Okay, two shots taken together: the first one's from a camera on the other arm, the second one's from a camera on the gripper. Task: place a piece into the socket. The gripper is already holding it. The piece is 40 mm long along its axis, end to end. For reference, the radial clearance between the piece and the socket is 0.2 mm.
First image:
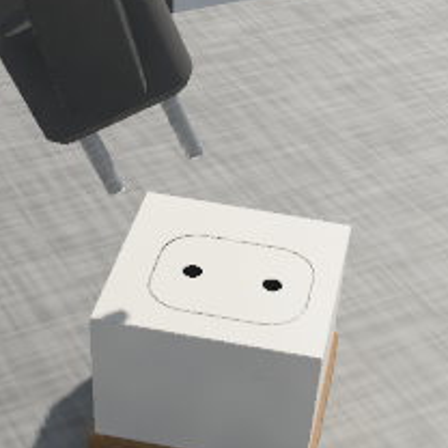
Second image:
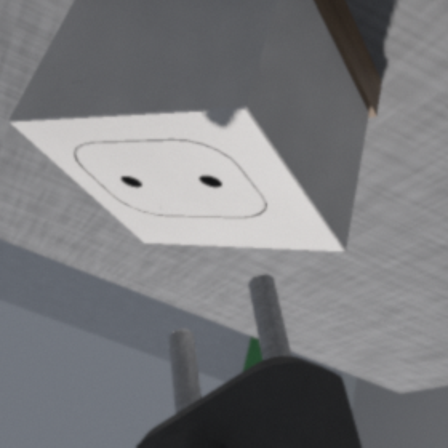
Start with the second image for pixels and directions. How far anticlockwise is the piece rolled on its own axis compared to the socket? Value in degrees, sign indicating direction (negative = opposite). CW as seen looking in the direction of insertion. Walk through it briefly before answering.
Across its tip, its midline runs from (172, 339) to (270, 273)
Matched to the socket, that would run from (159, 332) to (281, 281)
So it's rolled about 19° anticlockwise
Answer: 19
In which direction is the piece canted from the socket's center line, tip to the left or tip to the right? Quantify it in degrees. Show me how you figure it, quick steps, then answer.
Tip at (219, 307)
20 mm back along its center line: (239, 430)
If it were straight, that would be at (184, 437)
The difference has a component of 48.0 px to the right
At about 6.68 px/mm, that's 48.0 / 6.68 = 7.2 mm
Its rear end leans asin(7.2 / 20) = 21° that way, so its tip points to the left
Answer: 21 degrees left
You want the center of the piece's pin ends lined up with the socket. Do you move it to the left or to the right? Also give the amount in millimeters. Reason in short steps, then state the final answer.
Tip at (219, 307), socket at (169, 181)
Gap along the axis ≈ 23.8 mm
Pushed straight in, it lands at (253, 184)
Its miss has a component of 80.1 px to the right
Scale that way ≈ 5.14 px/mm
Offset = 80.1 / 5.14 = 15.6 mm
Answer: 15.6 mm left
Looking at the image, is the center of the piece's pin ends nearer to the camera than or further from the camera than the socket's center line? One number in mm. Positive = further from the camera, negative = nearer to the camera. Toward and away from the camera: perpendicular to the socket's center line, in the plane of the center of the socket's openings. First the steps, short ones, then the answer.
The second image: tip at (219, 307), socket at (169, 181)
The first image: tip at (156, 173), socket at (232, 278)
Let g be the gap along the axis, d the offset away from the second image's camera, and s the offset to the right in the second image
s ≈ 15.6 mm
In the second image it looks 17.1 mm out along the axis: 0.91 g + 0.42 d - 0.03 s = 17.1
In the first image it looks -18.1 mm across the axis (right is positive): 0.69 d - 0.72 s = -18.1
Solving: g = 23.9 mm, d = -10.0 mm
Answer: -10.0
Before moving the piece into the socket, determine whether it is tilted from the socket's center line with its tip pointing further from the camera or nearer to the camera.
further
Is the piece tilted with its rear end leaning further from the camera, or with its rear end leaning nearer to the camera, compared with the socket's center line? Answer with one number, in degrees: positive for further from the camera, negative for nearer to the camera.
-17
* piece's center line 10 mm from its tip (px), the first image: (136, 132)
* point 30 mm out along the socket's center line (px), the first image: (240, 163)
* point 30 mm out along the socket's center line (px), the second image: (116, 332)
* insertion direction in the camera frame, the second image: [0.22, -0.77, 0.60]
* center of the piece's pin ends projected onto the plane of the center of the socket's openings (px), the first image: (156, 262)
